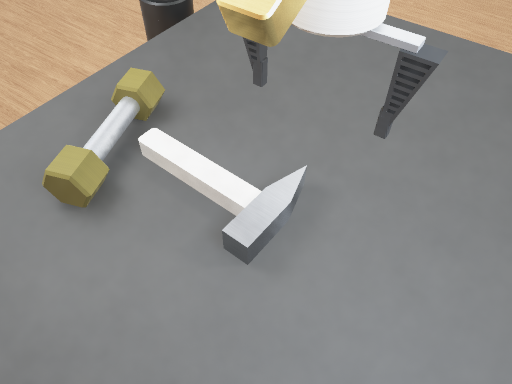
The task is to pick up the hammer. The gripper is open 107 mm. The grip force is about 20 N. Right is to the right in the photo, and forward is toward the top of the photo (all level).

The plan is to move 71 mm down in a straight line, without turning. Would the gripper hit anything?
No
